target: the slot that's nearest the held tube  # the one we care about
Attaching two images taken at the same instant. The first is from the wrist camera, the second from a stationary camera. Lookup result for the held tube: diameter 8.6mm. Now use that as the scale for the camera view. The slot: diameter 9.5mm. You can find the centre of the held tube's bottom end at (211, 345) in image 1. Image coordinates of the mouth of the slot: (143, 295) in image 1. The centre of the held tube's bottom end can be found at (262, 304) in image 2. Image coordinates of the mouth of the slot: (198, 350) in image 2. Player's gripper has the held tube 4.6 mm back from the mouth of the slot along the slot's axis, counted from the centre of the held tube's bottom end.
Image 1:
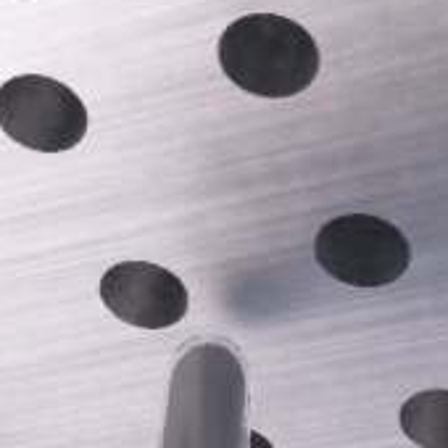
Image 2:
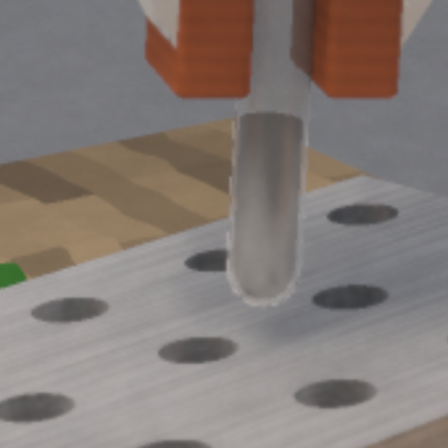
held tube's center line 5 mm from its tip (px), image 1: (207, 388)
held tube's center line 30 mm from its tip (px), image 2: (274, 55)
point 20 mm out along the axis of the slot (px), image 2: (184, 187)
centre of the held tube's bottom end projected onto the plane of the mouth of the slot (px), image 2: (265, 340)
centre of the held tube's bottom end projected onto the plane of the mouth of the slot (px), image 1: (219, 310)
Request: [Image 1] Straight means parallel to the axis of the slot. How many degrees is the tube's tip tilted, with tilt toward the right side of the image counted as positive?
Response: -7°
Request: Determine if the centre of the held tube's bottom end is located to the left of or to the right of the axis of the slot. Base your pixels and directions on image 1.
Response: right
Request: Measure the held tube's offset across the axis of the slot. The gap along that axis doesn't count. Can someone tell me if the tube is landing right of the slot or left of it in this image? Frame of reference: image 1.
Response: It's landing right of it.
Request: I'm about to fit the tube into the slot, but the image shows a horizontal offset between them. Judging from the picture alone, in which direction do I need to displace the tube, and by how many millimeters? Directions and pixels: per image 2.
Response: Left, 7.8 mm.
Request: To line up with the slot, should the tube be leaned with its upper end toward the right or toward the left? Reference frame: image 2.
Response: Its upper end should be leaned toward the left.
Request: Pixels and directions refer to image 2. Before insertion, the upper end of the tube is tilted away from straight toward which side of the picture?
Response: Right
